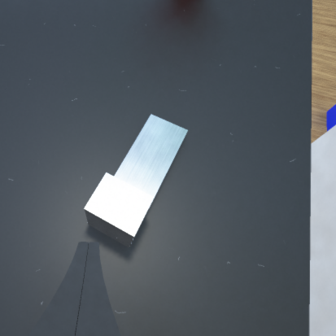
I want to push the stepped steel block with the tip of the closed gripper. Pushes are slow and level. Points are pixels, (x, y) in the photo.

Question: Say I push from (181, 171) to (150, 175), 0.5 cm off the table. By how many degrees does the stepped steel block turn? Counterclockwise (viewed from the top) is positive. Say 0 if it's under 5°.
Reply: 15
